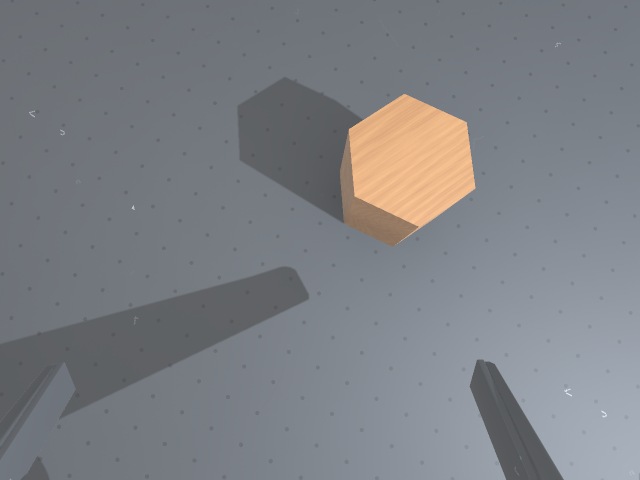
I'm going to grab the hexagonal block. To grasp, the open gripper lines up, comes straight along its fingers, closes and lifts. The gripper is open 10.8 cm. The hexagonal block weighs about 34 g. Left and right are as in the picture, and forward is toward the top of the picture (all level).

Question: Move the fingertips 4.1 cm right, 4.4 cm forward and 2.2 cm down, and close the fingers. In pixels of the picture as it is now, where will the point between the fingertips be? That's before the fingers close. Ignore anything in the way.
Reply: (403, 230)

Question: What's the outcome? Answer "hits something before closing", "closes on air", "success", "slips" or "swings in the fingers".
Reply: slips

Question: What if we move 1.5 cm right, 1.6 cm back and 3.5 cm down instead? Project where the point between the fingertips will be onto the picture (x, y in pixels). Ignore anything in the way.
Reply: (326, 405)

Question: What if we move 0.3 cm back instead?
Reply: (273, 385)

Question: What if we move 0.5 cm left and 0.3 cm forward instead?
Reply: (254, 361)
